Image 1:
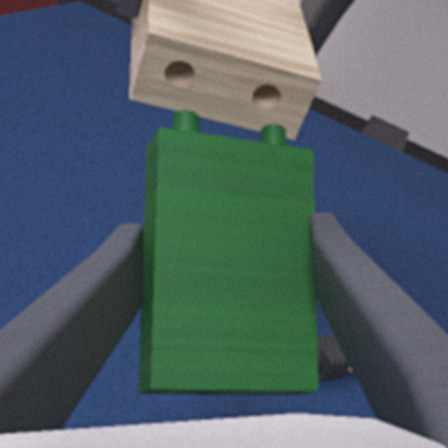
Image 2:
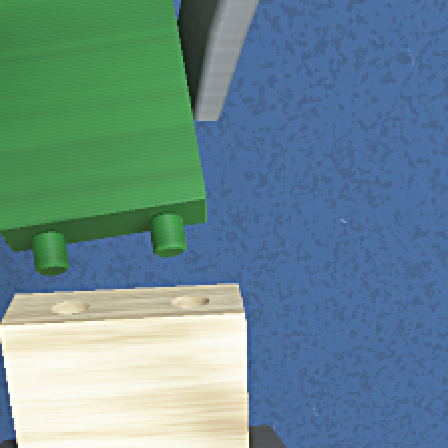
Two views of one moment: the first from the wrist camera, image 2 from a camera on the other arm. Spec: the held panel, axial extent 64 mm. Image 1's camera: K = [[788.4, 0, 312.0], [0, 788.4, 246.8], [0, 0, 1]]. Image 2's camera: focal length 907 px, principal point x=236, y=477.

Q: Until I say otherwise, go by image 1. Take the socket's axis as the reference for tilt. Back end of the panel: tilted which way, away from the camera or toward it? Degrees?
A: Away from the camera, 33°
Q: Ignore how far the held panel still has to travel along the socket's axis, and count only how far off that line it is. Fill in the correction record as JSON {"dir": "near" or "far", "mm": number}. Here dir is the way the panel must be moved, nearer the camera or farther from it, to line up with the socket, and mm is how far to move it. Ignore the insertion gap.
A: {"dir": "near", "mm": 6}
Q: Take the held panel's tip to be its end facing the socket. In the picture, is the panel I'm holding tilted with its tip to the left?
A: No
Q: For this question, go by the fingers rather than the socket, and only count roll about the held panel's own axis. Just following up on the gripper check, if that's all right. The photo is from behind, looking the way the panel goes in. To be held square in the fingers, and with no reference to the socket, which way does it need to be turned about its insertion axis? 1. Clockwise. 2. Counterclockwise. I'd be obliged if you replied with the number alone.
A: 2
